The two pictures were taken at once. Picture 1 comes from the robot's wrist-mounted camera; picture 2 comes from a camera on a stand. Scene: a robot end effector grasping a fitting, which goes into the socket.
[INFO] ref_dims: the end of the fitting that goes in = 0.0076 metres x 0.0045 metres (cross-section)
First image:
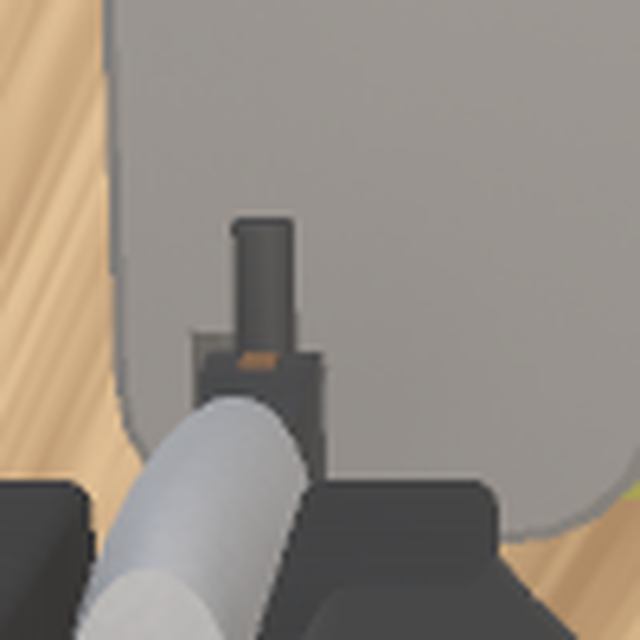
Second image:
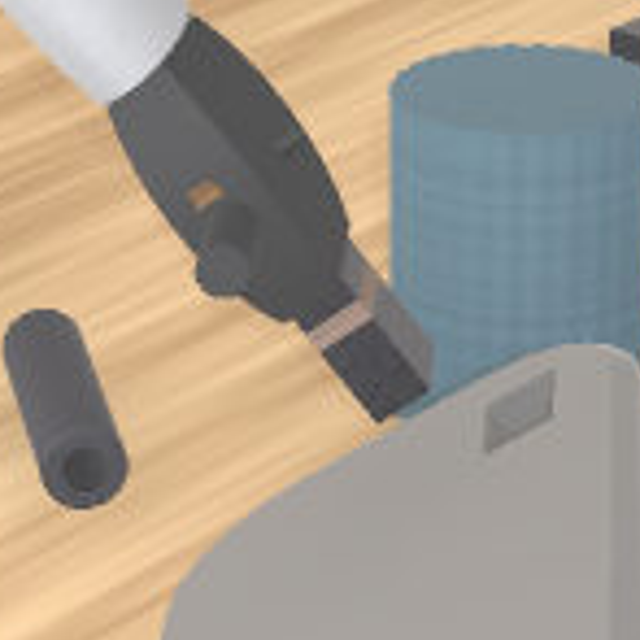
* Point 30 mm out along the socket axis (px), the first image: [128, 504]
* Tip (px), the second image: [407, 386]
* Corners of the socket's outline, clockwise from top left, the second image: [487, 405], [554, 367], [552, 418], [483, 456]
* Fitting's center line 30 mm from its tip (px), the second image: [142, 52]
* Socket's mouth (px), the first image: [231, 391]

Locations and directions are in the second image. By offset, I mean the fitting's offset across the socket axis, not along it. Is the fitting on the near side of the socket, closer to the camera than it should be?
No

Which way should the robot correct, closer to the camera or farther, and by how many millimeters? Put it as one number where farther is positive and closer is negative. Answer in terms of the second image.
-2 mm

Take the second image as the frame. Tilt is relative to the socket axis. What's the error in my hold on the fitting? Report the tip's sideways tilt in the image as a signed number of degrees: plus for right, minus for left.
4°

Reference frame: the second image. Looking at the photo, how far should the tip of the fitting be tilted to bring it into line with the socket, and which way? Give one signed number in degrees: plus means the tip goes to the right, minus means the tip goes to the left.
-4°
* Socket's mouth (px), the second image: [519, 411]
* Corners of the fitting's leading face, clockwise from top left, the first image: [264, 363], [331, 363], [333, 472], [266, 471]
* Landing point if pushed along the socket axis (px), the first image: [312, 400]

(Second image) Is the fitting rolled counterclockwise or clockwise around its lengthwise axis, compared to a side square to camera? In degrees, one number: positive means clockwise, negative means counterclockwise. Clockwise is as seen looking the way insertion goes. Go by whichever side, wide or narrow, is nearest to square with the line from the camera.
17
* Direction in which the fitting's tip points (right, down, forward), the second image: [0.61, 0.75, 0.27]
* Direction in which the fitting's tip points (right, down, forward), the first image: [0.01, -0.19, 0.98]

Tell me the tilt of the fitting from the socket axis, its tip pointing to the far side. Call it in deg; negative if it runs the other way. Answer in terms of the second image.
-1

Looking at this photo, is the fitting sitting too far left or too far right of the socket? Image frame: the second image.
It's sitting too far left.

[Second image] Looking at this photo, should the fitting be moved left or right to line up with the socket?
It should be moved right.
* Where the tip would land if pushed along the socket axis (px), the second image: [449, 447]
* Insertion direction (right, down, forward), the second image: [0.55, 0.78, 0.29]
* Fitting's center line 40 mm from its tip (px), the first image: [221, 597]
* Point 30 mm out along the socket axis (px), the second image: [282, 61]
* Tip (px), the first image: [298, 417]

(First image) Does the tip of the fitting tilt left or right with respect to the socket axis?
Left

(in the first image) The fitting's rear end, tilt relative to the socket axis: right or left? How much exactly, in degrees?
Right, 4°
